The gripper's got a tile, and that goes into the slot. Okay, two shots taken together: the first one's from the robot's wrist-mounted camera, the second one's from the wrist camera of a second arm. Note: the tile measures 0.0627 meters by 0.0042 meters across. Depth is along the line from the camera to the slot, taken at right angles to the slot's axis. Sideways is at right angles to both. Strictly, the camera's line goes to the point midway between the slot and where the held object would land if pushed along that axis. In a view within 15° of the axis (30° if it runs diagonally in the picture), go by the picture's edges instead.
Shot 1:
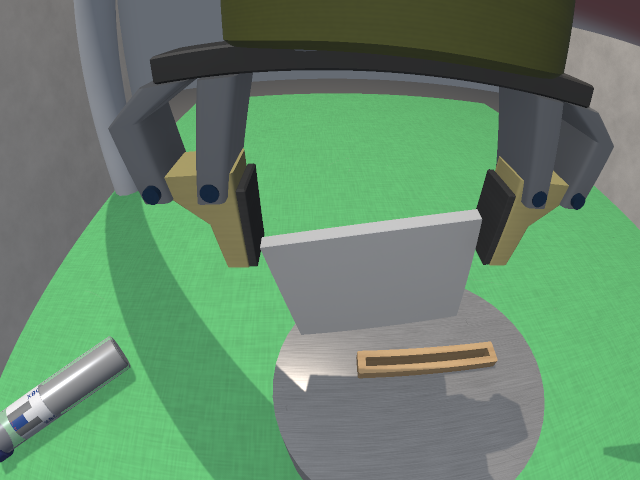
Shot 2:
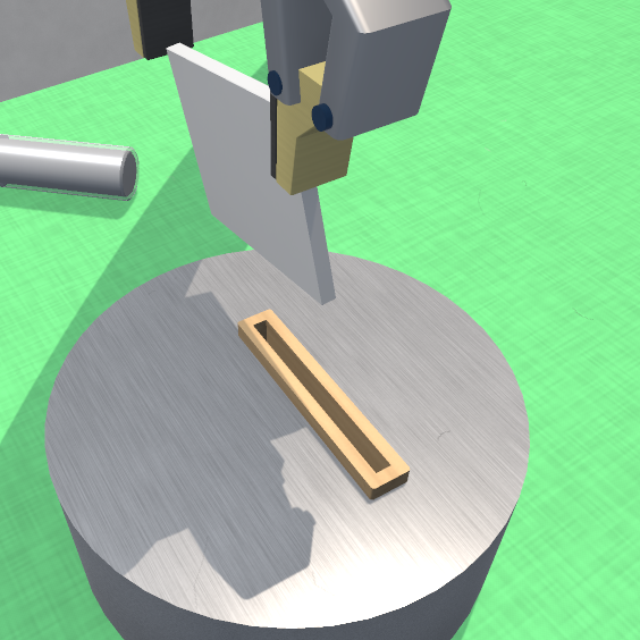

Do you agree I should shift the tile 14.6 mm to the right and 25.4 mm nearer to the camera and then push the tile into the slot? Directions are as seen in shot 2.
Not yet. Tilt the tile's back end 11° to the right and 5° nearer to the camera, pivoting on its leading end. Then make that move, and guide it straight in.
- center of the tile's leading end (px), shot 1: x=378, y=322
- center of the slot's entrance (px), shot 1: x=431, y=357
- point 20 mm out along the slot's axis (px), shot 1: x=442, y=334
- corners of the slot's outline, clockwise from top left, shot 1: x=365, y=357, x=487, y=347, x=489, y=355, x=366, y=366
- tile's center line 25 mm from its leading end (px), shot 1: x=376, y=286
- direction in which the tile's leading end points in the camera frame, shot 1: [0.17, 0.69, 0.71]
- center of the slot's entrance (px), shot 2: x=316, y=389
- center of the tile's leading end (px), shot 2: x=267, y=252
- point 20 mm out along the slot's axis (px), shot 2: x=319, y=339
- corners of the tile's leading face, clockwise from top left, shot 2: x=211, y=214, x=223, y=209, x=336, y=298, x=322, y=306
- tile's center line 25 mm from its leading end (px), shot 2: x=249, y=173
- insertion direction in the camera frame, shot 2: [0.03, 0.70, 0.71]
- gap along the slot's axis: 28.7 mm
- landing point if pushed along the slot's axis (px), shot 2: x=267, y=325
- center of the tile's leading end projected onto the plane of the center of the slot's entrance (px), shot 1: x=370, y=358
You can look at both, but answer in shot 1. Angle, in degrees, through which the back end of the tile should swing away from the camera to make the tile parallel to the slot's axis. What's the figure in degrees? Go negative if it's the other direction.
+10
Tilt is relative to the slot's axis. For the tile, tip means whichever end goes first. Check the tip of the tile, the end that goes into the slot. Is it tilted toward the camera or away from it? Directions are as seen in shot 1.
Away from it
